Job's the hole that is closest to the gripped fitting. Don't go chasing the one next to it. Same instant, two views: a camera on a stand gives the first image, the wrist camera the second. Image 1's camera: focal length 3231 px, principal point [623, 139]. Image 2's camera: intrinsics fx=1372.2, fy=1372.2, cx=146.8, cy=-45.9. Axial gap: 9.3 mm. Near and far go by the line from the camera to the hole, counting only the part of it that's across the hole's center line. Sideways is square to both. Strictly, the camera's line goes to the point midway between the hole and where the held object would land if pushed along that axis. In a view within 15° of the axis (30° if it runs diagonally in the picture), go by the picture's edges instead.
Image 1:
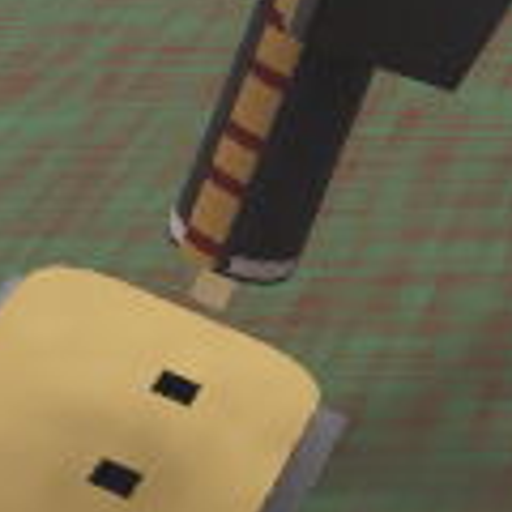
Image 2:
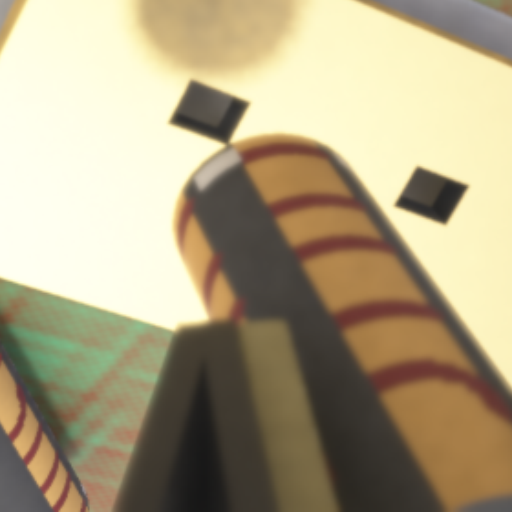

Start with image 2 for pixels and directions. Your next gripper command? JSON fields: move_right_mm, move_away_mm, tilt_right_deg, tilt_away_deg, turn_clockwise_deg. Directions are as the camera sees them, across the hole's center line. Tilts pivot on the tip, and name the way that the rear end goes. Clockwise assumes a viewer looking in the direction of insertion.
{"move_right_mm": 0.0, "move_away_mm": 0.0, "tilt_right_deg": 0, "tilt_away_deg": 0, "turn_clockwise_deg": 0}
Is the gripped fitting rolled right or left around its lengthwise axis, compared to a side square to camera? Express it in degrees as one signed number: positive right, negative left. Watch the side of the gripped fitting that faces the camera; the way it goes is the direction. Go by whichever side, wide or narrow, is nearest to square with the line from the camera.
-35
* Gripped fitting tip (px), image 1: [212, 295]
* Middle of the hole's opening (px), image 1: [176, 387]
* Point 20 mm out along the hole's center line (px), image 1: [256, 187]
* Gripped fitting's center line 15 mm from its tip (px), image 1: [273, 143]
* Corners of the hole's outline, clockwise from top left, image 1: [164, 369], [202, 385], [188, 406], [150, 390]
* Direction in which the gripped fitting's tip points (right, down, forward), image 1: [-0.38, 0.87, 0.32]
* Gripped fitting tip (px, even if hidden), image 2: [247, 179]
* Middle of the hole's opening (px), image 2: [209, 112]
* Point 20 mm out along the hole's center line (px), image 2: [302, 272]
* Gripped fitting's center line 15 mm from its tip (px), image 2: [328, 318]
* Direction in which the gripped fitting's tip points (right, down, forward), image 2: [-0.22, -0.34, 0.91]
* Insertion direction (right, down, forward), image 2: [-0.22, -0.34, 0.91]
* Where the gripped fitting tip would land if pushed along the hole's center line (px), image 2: [209, 113]
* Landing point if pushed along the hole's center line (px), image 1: [175, 387]
